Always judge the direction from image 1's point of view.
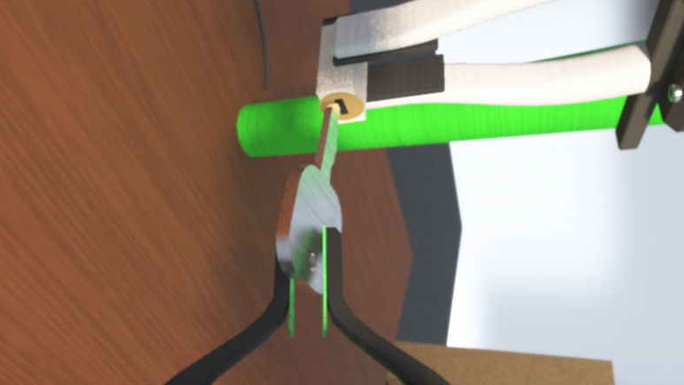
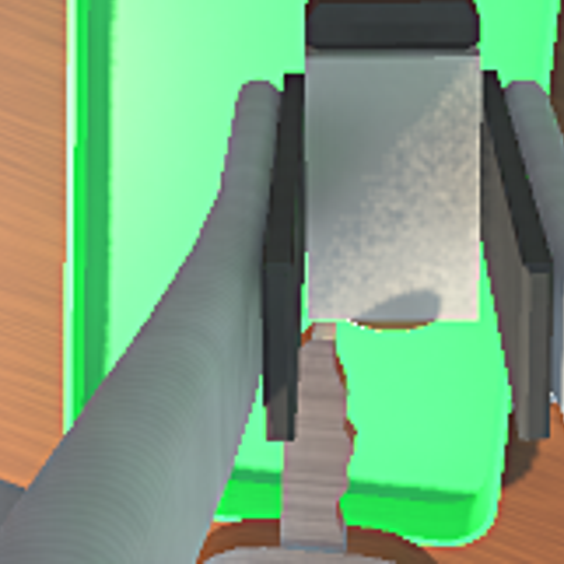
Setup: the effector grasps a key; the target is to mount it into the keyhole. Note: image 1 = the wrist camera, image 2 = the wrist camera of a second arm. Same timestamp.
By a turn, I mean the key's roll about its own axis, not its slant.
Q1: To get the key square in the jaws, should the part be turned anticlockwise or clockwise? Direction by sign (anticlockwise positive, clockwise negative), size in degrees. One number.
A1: -22
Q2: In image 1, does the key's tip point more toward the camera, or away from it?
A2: Away
